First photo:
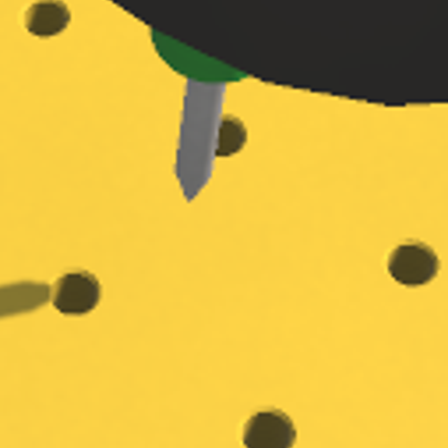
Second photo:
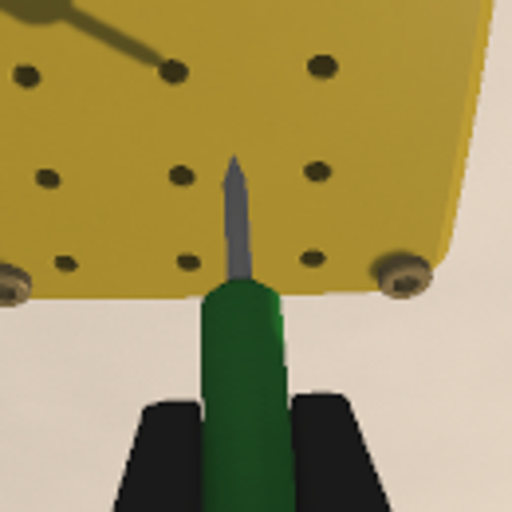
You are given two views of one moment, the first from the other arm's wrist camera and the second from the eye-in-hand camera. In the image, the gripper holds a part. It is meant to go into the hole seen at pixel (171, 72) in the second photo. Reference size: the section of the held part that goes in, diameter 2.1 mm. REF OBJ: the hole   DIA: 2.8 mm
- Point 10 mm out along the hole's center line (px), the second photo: x=168, y=147

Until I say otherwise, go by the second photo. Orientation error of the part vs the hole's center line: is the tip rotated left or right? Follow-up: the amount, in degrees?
Left, 1°

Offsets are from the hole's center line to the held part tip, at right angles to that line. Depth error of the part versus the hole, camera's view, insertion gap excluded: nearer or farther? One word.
farther
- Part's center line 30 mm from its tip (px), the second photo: x=247, y=460
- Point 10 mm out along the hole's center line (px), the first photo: x=71, y=200
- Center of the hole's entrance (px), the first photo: x=73, y=292

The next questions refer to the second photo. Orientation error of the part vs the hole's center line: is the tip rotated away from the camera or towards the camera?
Towards
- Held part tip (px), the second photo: x=233, y=156
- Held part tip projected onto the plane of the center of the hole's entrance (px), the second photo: x=232, y=102

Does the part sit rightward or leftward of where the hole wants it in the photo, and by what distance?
Rightward, 5.7 mm
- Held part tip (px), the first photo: x=189, y=199
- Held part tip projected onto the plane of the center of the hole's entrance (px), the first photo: x=186, y=266
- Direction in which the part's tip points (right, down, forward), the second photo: [0.02, -0.64, 0.77]
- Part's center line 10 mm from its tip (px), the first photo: x=203, y=99
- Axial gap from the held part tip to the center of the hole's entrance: 7.2 mm
